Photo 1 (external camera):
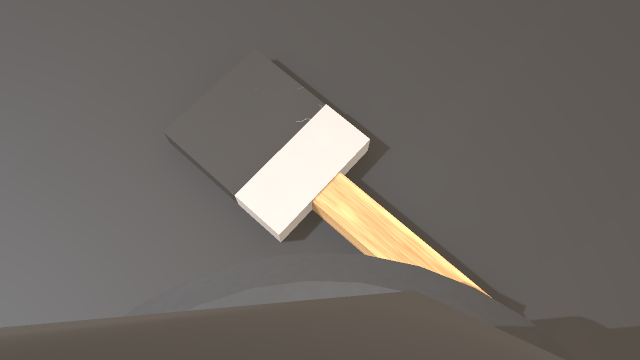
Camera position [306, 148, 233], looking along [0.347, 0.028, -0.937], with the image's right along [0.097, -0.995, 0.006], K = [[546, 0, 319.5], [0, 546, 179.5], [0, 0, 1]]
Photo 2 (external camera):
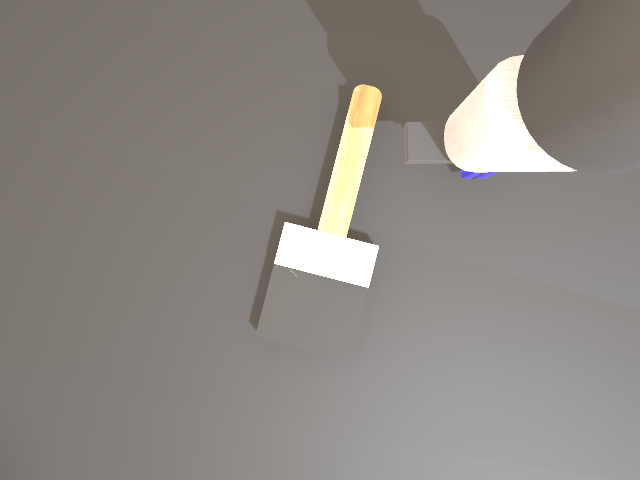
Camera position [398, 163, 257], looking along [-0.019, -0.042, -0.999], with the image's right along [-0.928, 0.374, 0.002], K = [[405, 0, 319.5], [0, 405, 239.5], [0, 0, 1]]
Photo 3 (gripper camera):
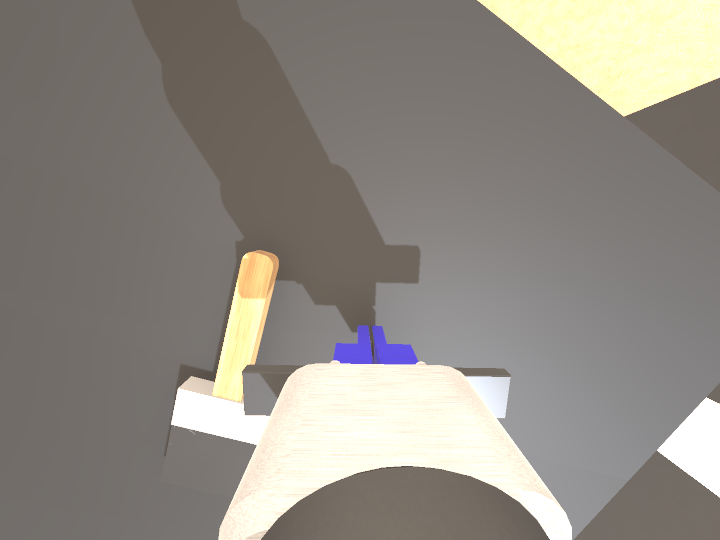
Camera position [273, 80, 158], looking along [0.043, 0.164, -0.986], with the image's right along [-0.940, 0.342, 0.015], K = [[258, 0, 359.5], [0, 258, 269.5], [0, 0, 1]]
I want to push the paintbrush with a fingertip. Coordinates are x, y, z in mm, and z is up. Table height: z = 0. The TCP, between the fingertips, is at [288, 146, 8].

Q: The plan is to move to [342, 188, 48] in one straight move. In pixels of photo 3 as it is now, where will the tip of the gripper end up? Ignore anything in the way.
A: [299, 479]

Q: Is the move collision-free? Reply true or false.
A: true
